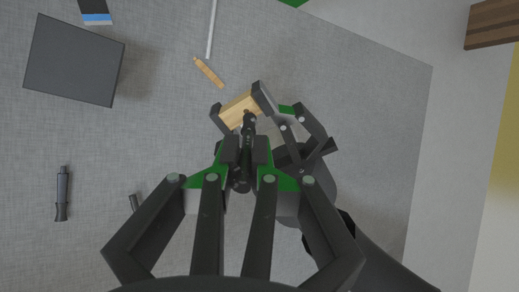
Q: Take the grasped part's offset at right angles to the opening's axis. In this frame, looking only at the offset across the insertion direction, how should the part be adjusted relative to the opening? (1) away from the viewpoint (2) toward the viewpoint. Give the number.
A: 1
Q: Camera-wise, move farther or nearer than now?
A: Farther
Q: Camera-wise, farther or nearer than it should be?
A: Nearer
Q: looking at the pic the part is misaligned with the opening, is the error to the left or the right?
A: to the right
